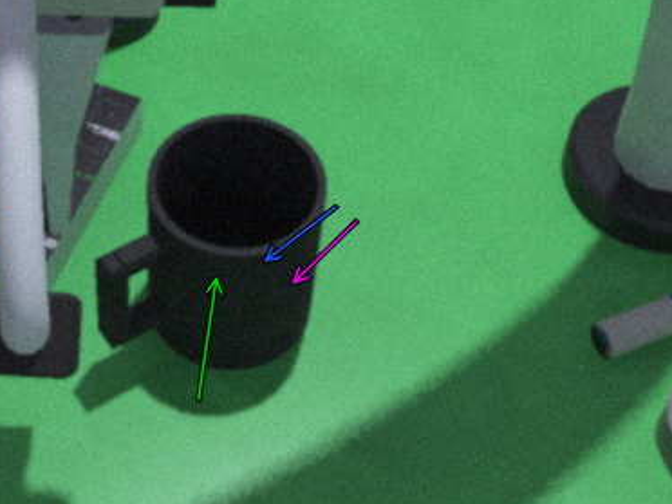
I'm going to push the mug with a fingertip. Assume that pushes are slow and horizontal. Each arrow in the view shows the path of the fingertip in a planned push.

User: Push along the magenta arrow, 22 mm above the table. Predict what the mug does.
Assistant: It slides, and turns clockwise by about 25° (seen from above).
